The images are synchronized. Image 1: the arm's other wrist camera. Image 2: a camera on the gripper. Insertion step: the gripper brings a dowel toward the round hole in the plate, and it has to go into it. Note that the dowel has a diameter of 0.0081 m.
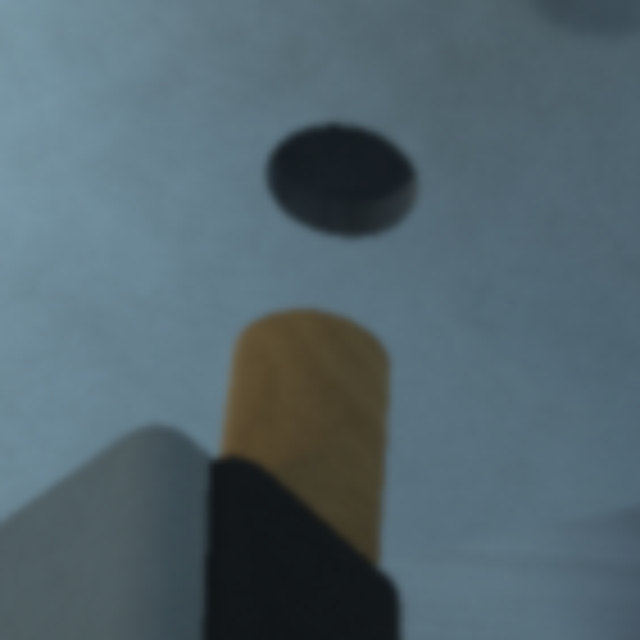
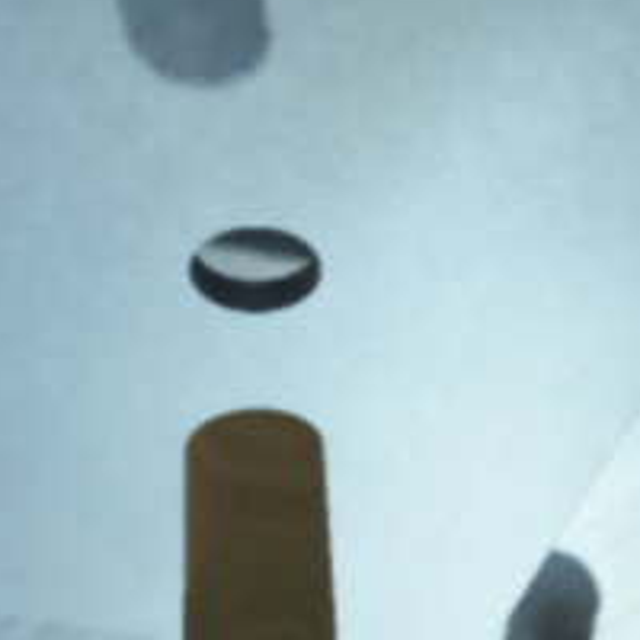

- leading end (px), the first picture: x=311, y=363
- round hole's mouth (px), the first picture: x=342, y=181
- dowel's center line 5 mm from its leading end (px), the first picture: x=302, y=457
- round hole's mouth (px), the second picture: x=255, y=270
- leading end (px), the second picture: x=254, y=450
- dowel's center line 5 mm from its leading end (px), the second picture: x=257, y=541
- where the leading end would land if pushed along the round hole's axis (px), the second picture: x=256, y=278
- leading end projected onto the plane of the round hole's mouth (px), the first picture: x=332, y=187
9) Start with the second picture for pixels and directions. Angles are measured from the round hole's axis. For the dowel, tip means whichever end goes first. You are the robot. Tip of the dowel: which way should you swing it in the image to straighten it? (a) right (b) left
a
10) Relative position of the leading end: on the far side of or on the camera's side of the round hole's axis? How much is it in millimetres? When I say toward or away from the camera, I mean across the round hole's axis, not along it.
0.7 mm to the far side
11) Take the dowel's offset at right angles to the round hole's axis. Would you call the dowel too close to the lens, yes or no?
No
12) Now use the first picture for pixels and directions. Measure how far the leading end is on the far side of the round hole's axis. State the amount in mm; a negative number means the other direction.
0.6
